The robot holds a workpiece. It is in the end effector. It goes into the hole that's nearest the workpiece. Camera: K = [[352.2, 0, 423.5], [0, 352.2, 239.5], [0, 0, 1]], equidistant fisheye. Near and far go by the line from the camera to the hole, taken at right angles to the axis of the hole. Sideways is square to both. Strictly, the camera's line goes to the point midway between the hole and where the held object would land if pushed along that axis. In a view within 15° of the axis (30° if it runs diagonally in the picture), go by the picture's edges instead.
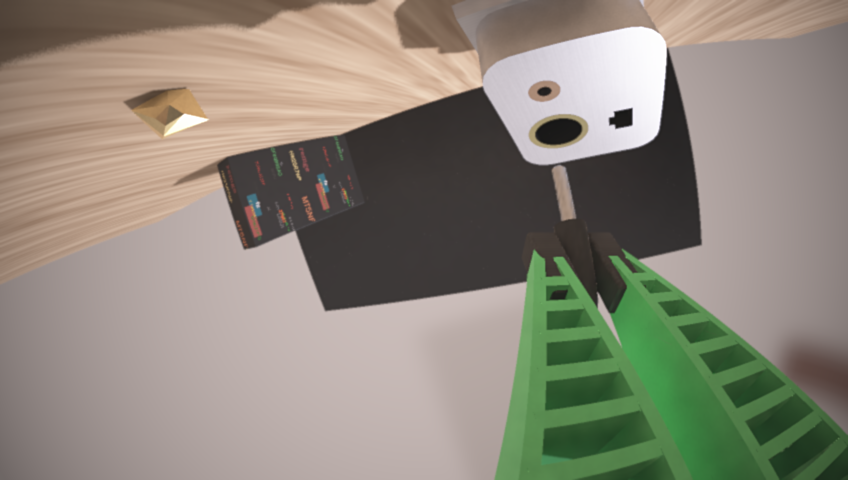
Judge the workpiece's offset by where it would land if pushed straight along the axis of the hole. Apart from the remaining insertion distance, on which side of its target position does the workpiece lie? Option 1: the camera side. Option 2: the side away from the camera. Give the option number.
2
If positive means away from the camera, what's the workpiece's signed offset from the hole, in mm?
+3.3 mm
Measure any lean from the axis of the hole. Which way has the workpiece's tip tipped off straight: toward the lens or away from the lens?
Away from the lens, by 5°.
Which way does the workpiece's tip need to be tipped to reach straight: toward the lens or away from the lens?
Toward the lens, by 5°.
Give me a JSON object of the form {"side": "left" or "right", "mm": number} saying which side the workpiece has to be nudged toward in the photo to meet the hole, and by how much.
{"side": "right", "mm": 0.9}
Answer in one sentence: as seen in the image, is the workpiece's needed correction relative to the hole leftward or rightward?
Its needed correction is rightward.
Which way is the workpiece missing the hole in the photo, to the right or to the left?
It's missing it to the left.
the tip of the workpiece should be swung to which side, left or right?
right
